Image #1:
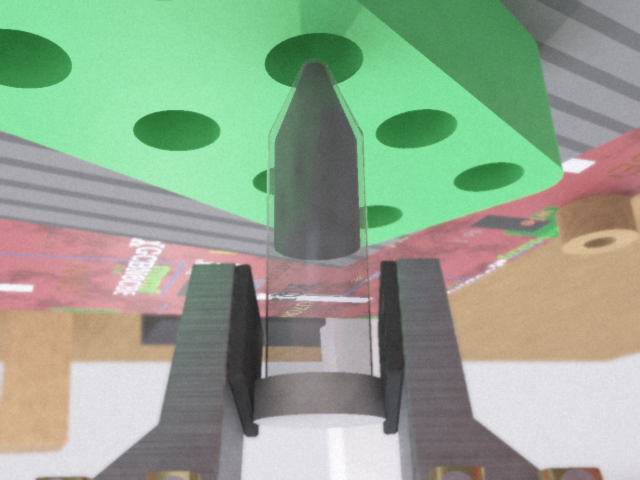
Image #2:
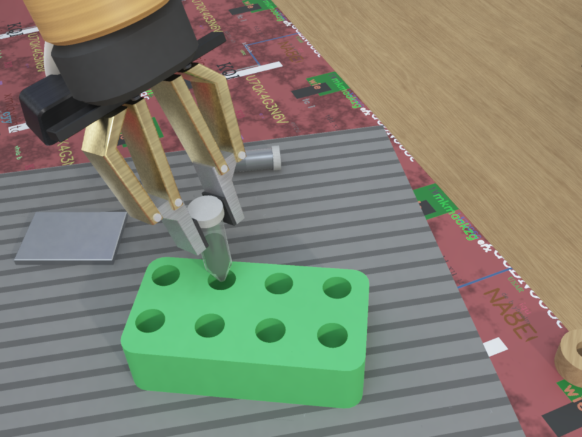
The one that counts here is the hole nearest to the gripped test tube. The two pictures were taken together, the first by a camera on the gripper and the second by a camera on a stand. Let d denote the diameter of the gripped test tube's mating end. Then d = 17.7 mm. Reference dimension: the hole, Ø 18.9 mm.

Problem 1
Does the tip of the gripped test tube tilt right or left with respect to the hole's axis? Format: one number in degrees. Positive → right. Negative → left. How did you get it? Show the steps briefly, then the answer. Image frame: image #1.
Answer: Tip at (314, 64)
50 mm back along its center line: (318, 320)
If it were straight, that would be at (336, 319)
The difference has a component of 18.6 px left
At about 5.95 px/mm, that's 18.6 / 5.95 = 3.1 mm
Its rear end leans asin(3.1 / 50) = 4° that way, so its tip points right
Answer: 4
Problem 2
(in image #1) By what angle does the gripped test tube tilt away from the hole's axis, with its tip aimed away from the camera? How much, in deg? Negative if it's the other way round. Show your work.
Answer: If it were straight, the gripped test tube would be seen about 57° from end-on
It's seen about 57° from end-on
Its rear end leans 57 - 57 = 0°
Answer: 0
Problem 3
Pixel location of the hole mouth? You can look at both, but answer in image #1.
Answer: (314, 62)
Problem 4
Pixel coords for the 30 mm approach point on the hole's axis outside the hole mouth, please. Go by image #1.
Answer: (326, 207)
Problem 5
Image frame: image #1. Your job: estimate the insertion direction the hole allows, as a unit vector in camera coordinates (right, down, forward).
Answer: [-0.08, -0.94, 0.34]
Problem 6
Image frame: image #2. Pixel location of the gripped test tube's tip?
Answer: (222, 279)
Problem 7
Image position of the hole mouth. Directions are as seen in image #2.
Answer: (221, 279)
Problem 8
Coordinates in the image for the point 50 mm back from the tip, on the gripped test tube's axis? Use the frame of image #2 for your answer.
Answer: (209, 227)
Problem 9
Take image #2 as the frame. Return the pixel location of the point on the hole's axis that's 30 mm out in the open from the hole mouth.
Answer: (216, 247)
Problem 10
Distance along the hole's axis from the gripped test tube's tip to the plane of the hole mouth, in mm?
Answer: 0.3 mm
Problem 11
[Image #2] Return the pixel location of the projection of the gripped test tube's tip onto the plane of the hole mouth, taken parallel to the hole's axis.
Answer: (222, 279)
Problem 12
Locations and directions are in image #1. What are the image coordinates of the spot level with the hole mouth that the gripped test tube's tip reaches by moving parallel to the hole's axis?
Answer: (314, 63)
